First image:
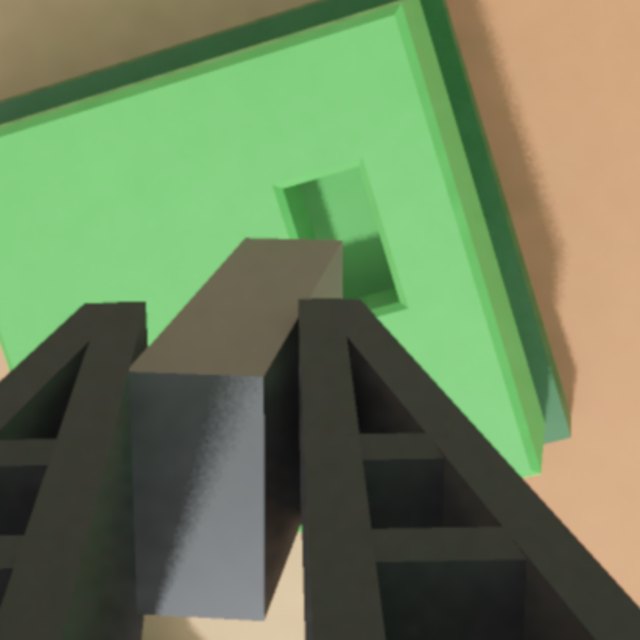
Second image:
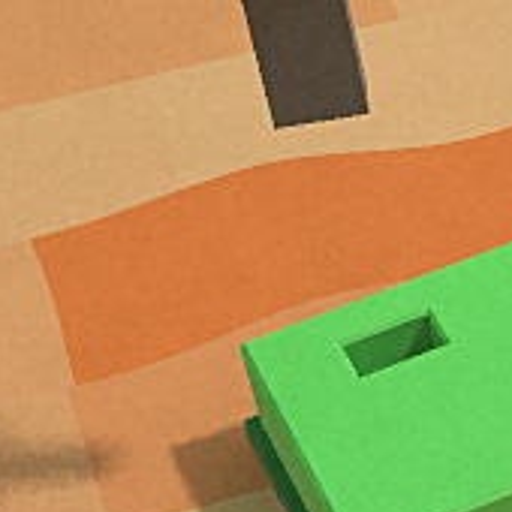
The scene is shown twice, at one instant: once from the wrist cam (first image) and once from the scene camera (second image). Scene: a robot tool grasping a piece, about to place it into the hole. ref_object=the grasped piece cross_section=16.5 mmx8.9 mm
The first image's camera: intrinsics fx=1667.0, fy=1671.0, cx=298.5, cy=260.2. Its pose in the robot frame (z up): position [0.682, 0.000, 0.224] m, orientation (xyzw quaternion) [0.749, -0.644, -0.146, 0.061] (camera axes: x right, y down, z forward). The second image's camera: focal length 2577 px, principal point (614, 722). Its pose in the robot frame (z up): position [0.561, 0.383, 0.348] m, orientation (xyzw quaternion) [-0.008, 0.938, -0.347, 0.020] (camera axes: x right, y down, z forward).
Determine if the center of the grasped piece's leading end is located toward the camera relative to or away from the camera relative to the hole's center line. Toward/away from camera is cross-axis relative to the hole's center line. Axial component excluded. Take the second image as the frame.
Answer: away
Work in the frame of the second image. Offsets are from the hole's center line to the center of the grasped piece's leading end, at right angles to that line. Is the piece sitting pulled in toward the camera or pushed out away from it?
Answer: Pushed out away from the camera, 3.5 mm.
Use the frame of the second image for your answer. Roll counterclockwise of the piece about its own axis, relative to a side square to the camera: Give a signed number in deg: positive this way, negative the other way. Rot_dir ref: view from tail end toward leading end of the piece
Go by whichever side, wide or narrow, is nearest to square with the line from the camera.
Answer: -5.9
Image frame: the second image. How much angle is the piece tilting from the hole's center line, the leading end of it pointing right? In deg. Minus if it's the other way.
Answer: 0.0
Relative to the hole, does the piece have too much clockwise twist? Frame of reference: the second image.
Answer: Yes.
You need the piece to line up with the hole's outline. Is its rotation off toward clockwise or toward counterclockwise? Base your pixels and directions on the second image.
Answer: It's off toward clockwise.
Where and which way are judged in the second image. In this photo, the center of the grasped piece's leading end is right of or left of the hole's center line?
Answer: left
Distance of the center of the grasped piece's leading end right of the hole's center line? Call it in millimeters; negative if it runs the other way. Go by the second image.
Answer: -2.8
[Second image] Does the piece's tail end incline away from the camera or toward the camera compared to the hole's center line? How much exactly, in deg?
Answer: 1.6° away
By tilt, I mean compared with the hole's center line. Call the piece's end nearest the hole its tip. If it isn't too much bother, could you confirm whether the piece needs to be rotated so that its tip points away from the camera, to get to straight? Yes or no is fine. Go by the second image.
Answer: Yes
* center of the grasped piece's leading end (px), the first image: (293, 328)
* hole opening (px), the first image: (340, 246)
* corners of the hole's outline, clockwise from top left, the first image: (281, 189), (357, 167), (399, 303), (323, 324)
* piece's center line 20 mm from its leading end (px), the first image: (258, 388)
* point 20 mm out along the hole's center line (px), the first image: (315, 282)
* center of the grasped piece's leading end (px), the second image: (320, 106)
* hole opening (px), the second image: (392, 342)
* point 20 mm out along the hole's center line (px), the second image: (373, 261)
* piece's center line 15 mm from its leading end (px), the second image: (303, 32)
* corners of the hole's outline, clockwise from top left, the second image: (340, 343), (426, 310), (445, 341), (358, 374)
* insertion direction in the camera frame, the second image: [0.11, 0.62, 0.78]
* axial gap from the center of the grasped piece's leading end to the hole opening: 53.1 mm
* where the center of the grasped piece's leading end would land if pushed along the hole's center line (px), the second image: (375, 333)
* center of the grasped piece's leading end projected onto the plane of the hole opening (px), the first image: (366, 222)
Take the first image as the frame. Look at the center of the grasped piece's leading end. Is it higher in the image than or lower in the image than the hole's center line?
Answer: higher
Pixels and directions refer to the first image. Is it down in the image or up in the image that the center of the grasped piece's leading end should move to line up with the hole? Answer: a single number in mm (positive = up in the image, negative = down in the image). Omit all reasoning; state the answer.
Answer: -3.2
